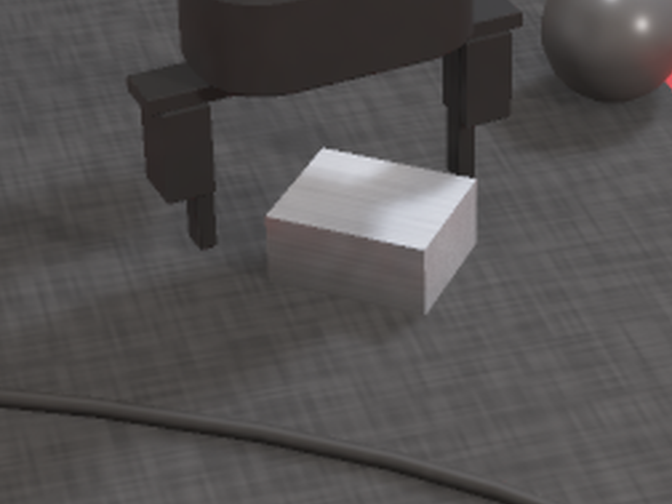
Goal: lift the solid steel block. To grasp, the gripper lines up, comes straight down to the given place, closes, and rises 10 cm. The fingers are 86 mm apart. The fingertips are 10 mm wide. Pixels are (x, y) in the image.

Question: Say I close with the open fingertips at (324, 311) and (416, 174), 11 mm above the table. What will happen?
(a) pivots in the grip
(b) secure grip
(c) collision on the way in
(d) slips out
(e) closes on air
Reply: b
